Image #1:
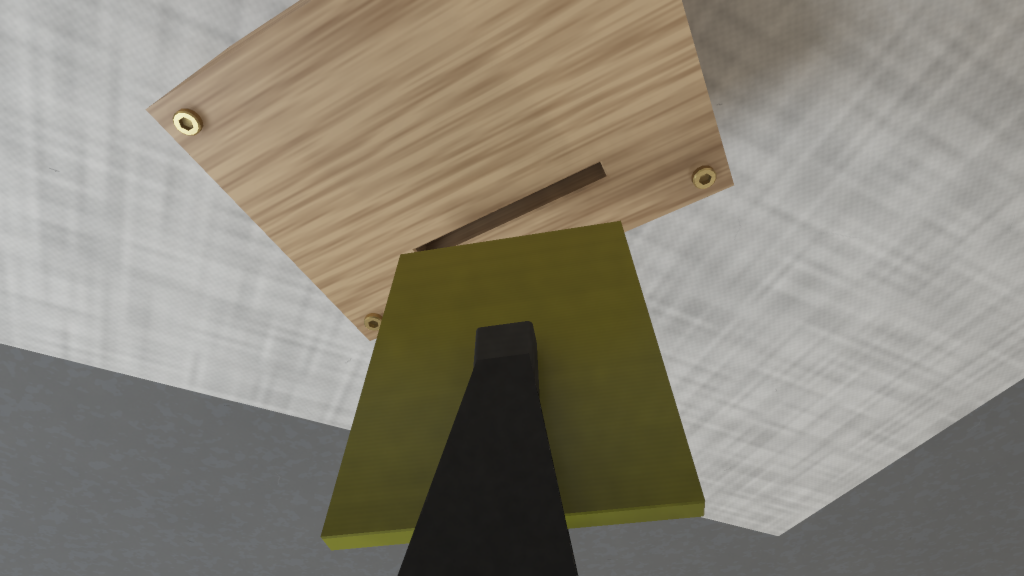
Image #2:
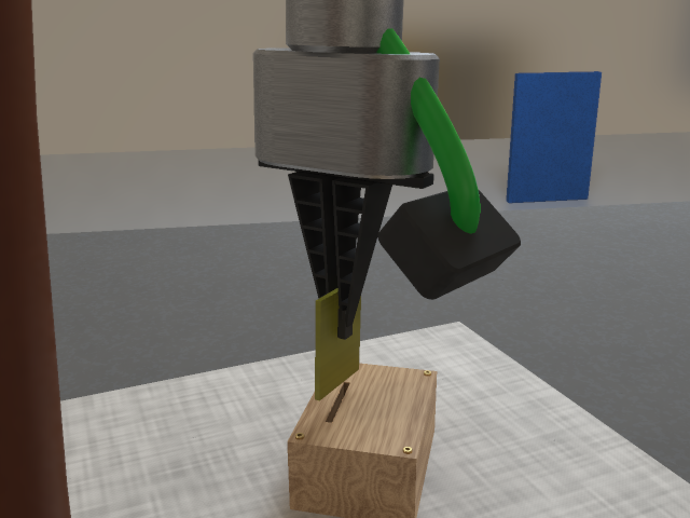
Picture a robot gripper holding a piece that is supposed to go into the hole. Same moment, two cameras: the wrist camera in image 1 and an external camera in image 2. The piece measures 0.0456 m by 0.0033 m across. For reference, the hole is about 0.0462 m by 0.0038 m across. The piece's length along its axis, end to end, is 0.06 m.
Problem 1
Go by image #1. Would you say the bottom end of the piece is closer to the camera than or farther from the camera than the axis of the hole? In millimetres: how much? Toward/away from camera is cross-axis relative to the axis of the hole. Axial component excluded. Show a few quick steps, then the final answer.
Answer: Image #1: leading end at [509, 243], hole at [507, 215]
Image #2: leading end at [337, 384], hole at [338, 401]
Let g be the gap along the axis, d the offset away from image #1's camera, and s the offset to the right in image #1
s ≈ 0.2 mm
In image #1 it looks 5.9 mm out along the axis: 0.52 g + 0.86 d = 5.9
In image #2 it looks 9.9 mm out along the axis: 0.86 g + 0.32 d - 0.4 s = 9.9
Solving: g = 11.7 mm, d = -0.2 mm
Final answer: Closer, 0.2 mm
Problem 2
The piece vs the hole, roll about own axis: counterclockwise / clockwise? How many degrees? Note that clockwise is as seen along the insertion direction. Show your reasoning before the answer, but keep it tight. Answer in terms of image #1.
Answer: Across its leading end, its midline runs from [402, 260] to [621, 227]
Matched to the hole, that would run from [416, 284] to [614, 198]
So it's rolled about 17° clockwise
Final answer: Clockwise, 17 degrees
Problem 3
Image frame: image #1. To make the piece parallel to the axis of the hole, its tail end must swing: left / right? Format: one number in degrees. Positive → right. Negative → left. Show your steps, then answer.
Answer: Leading end at [509, 243]
20 mm back along its center line: [509, 306]
If it were straight, that would be at [512, 307]
The difference has a component of 3.8 px left
At about 5.66 px/mm, that's 3.8 / 5.66 = 0.7 mm
Its tail end leans asin(0.7 / 20) = 2° that way, so its leading end points right
Final answer: 2
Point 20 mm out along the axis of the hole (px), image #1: [509, 268]
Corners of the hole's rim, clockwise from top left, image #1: [415, 249], [600, 162], [607, 177], [424, 261]
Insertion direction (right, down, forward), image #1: [-0.03, -0.63, 0.78]
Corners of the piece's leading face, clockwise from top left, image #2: [314, 399], [354, 368], [359, 369], [319, 401]
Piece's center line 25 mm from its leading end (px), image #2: [338, 345]
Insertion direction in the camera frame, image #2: [0.01, 0.94, 0.33]
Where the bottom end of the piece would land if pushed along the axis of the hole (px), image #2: [338, 401]
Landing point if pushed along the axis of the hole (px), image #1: [507, 214]
